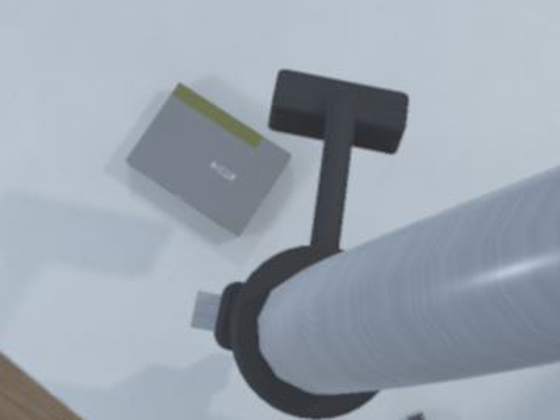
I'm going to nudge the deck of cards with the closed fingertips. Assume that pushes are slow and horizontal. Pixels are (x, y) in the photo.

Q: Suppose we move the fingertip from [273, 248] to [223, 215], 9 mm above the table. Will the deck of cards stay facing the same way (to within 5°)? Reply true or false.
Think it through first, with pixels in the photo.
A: In the photo, it goes mostly left.
The center of mass is at [209, 159].
The push's line passes below the center of mass.
Pushing left, below the center of mass, turns it clockwise.
Answer: false
